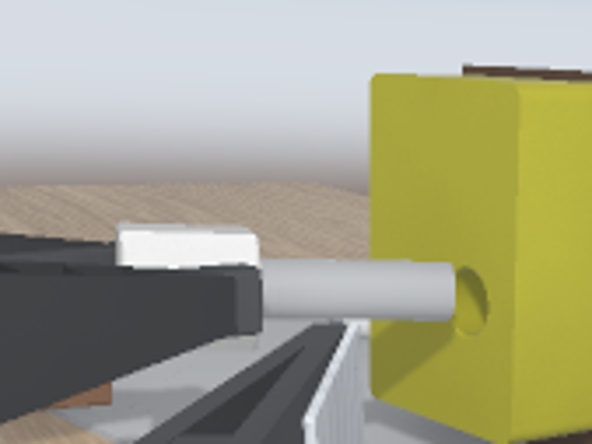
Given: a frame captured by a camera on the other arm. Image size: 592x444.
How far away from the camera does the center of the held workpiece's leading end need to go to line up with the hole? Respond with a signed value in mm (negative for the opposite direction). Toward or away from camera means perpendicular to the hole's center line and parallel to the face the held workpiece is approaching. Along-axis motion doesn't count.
1
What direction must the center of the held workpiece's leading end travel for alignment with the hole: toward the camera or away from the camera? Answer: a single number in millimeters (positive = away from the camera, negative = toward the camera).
1
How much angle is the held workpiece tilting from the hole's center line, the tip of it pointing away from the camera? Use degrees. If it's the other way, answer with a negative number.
-19
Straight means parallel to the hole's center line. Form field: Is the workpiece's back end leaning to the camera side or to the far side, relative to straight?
The back end leans 19° to the far side.
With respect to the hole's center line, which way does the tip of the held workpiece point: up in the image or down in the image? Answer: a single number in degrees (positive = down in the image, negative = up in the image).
6
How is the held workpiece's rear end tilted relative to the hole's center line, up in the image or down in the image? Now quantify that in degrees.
up, 6°
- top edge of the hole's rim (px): (462, 268)
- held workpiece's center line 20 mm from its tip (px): (339, 289)
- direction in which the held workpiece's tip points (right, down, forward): [0.94, -0.02, 0.34]
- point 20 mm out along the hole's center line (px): (374, 311)
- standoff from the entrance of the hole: 4 mm
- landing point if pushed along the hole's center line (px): (467, 289)
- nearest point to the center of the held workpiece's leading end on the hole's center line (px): (447, 304)
